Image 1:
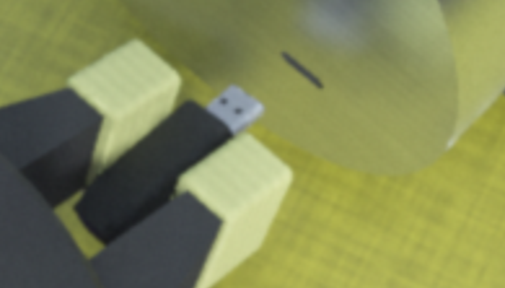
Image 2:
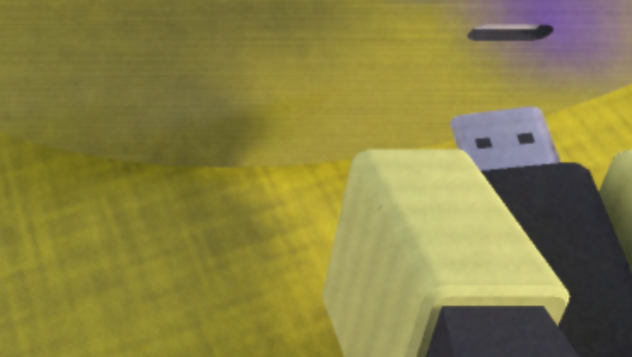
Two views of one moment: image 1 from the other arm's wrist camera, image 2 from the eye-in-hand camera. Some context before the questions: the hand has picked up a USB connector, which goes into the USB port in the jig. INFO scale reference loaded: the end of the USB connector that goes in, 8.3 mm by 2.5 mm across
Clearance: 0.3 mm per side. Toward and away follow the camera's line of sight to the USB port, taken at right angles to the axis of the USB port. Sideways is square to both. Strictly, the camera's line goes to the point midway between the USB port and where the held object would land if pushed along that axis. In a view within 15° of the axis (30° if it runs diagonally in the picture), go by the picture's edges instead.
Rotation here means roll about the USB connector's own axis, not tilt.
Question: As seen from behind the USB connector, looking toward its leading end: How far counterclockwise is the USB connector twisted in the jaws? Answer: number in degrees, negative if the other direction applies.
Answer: +25
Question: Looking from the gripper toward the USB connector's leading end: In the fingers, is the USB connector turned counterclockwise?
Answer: yes
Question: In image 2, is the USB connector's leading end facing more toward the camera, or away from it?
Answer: away
